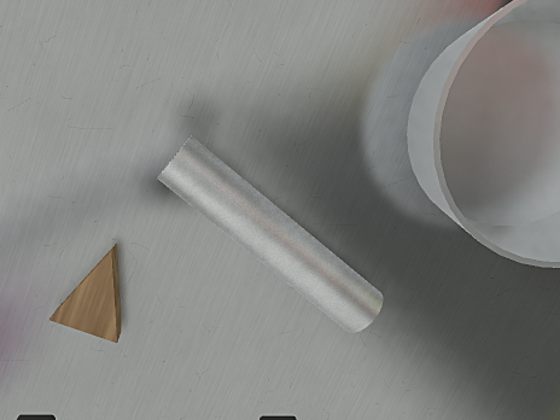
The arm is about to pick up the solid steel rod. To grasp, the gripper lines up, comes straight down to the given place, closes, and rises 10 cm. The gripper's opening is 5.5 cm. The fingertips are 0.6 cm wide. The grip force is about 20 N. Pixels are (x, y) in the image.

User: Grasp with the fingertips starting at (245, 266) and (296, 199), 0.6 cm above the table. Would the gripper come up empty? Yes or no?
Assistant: No
